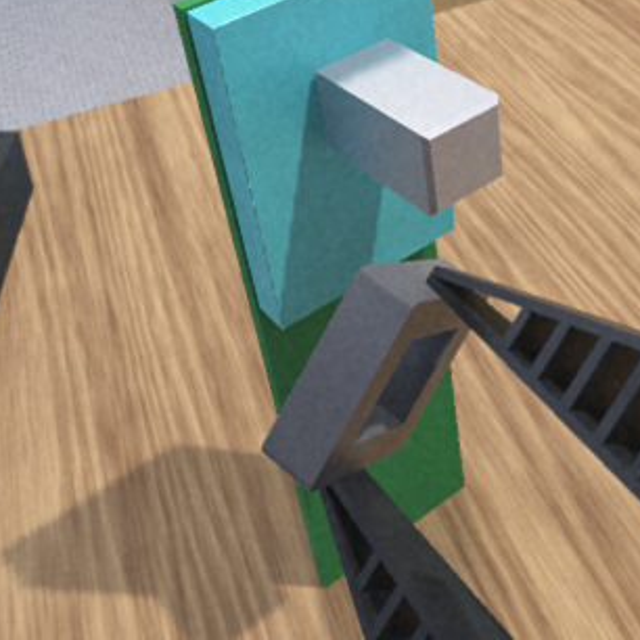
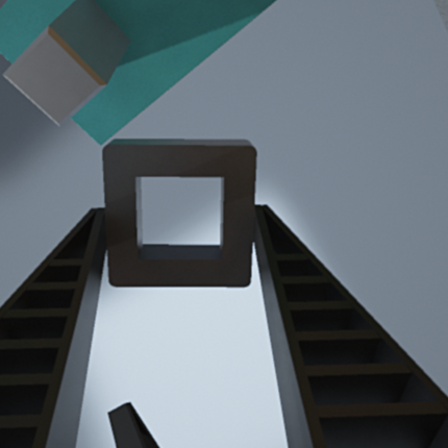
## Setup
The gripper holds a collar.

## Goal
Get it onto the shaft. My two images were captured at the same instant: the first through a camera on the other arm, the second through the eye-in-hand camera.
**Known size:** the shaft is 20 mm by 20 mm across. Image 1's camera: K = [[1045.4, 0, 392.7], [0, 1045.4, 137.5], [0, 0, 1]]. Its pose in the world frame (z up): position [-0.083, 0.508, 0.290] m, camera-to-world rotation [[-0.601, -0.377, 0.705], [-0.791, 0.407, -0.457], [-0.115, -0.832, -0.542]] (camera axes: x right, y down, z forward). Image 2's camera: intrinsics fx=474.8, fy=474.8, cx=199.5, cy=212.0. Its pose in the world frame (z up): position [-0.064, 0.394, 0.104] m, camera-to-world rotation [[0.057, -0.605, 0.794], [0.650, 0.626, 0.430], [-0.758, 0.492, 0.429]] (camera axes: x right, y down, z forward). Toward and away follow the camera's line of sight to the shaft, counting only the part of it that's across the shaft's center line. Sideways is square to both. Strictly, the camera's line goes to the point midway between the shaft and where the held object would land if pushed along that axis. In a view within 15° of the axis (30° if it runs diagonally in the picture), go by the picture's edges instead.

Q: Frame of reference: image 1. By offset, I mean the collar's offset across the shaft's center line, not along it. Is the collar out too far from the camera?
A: No
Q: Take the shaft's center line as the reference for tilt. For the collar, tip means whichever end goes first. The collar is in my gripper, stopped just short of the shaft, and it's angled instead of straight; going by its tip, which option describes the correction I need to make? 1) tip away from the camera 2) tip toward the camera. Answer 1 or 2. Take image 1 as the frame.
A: 1
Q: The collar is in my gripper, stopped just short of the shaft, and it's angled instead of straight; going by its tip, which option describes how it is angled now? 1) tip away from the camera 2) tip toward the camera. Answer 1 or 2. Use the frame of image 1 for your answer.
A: 2
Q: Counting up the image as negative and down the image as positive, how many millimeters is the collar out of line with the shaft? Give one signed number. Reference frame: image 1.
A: +40.6 mm
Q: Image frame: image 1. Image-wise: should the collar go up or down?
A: Up
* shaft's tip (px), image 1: (467, 158)
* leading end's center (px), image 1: (358, 347)
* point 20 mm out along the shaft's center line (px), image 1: (536, 199)
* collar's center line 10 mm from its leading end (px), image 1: (403, 381)
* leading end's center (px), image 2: (181, 207)
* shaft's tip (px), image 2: (53, 81)
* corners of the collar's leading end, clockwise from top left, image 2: (109, 138), (252, 139), (246, 270), (115, 270)
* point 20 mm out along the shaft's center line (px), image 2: (27, 114)
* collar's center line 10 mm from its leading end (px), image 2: (180, 218)
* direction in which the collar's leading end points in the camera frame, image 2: [-0.01, -0.28, 0.96]
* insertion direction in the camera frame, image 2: [0.06, -0.60, 0.79]
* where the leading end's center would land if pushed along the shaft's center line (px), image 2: (186, 168)
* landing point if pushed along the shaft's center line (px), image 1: (299, 295)
